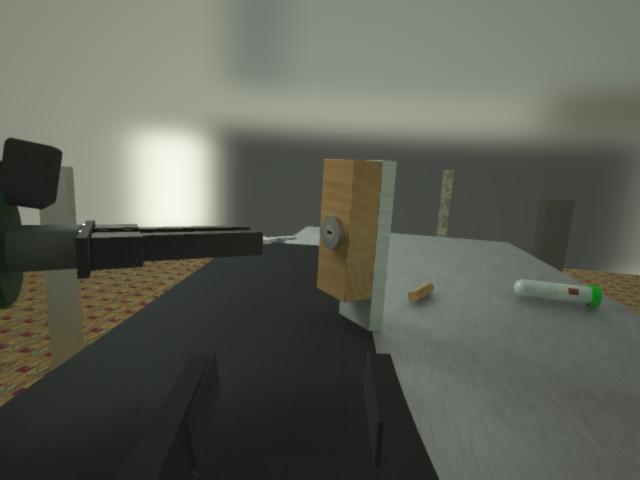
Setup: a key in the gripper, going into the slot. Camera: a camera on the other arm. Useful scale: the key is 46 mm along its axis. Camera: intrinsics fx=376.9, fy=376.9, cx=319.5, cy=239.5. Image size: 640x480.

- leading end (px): x=295, y=237
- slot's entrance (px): x=329, y=232
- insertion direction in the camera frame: [0.85, -0.05, 0.53]
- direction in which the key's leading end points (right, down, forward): [0.81, -0.06, 0.58]
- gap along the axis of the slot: 35.1 mm
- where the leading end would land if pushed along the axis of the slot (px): x=329, y=236

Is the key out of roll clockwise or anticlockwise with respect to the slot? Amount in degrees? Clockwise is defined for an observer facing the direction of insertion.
Can't tell exactly from this view: probably between 14° clockwise and 32° anticlockwise. I'd look again from closer, or from another side.
